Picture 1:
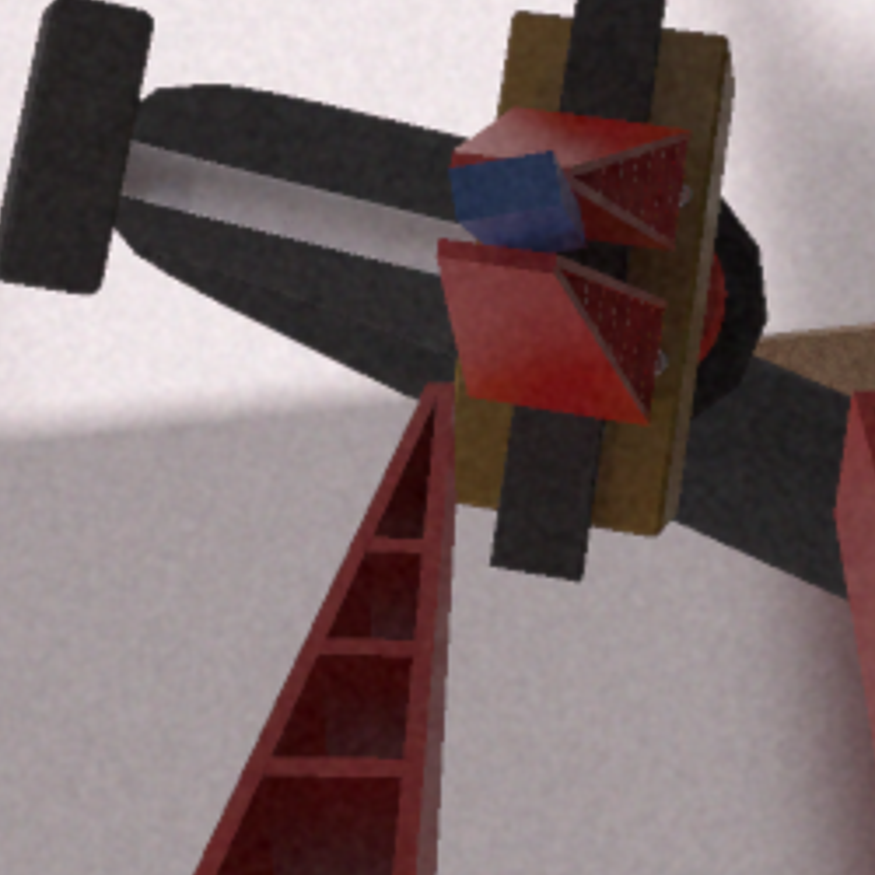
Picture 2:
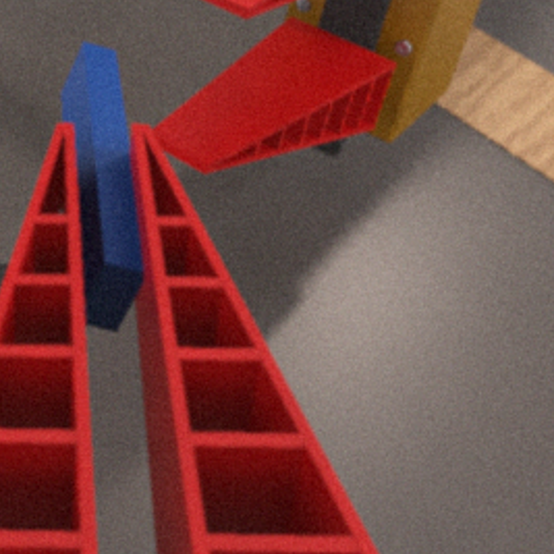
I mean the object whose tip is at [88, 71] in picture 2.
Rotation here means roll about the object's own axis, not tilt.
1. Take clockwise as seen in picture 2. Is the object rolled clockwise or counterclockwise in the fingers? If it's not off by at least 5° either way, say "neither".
clockwise
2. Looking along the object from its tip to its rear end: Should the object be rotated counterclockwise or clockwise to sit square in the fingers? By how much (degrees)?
18° clockwise
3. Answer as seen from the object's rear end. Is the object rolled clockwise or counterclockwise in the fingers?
clockwise
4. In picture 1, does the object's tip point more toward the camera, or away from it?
toward
